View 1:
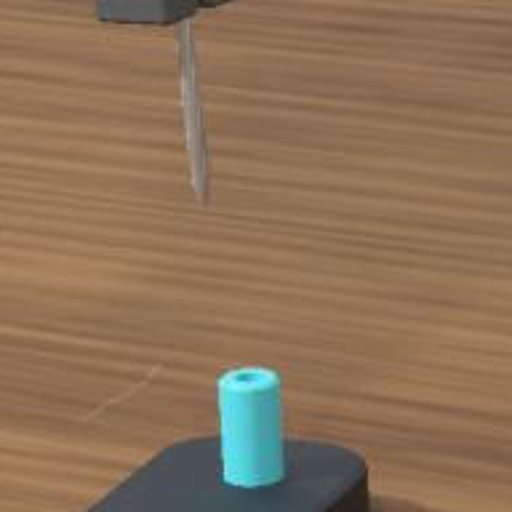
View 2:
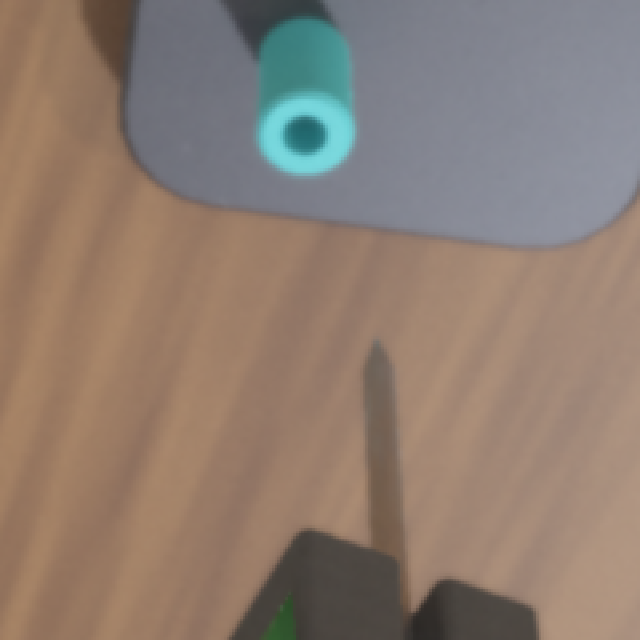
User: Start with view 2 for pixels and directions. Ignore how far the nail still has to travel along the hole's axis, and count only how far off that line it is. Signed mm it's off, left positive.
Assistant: -4.0 mm

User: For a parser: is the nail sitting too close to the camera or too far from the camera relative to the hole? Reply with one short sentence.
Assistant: It is too far from the camera.

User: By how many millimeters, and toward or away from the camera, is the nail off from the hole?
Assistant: 2.8 mm away from the camera.

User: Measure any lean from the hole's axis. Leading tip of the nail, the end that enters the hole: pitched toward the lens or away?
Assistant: Toward the lens

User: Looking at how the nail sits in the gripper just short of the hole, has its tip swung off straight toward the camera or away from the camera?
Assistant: Its tip has swung 4° toward the camera.
